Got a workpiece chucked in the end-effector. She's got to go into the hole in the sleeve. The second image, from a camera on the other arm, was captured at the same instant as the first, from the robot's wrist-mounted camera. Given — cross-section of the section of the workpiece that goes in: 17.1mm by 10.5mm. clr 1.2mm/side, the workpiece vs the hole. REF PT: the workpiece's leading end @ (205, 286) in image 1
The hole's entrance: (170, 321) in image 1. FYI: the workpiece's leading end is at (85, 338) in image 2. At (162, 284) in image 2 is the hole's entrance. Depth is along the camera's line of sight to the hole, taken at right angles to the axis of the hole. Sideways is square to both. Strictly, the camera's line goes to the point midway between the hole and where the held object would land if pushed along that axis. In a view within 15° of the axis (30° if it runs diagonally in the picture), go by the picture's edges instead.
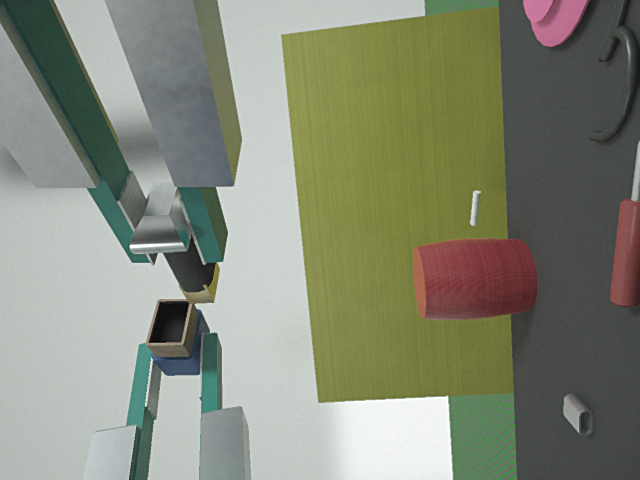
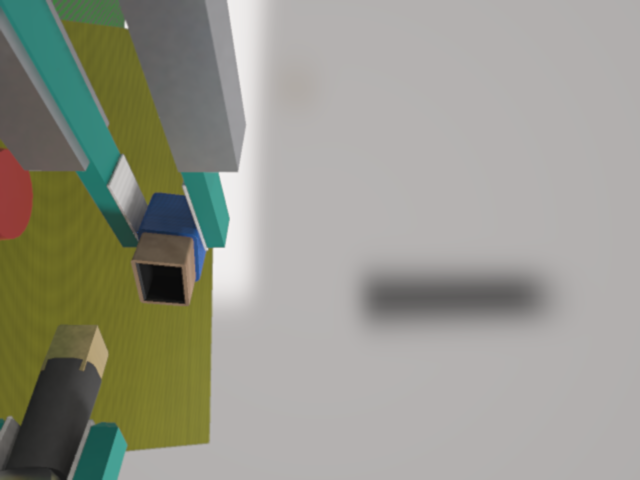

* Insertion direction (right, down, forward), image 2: [-0.03, -0.72, 0.69]

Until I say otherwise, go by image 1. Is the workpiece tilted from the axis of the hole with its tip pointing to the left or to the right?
Right

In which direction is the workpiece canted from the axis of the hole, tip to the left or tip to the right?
Right
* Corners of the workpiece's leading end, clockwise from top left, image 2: (60, 324), (97, 325), (107, 351), (74, 351)
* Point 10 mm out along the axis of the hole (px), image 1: (163, 310)
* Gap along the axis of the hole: 18 mm
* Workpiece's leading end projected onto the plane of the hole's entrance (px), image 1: (214, 308)
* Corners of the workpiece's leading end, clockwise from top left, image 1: (197, 271), (219, 270), (214, 302), (190, 303)
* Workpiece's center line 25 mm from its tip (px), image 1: (187, 251)
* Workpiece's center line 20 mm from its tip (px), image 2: (62, 404)
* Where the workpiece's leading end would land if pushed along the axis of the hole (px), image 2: (105, 291)

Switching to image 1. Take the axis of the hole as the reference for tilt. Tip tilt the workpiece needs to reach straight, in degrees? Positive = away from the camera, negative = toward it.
+2°

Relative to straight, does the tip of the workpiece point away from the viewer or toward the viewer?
toward
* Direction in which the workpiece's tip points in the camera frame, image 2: [-0.09, -0.73, 0.68]

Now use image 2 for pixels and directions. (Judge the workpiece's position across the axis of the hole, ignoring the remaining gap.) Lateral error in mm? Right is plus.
-16 mm

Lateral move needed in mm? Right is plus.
16 mm
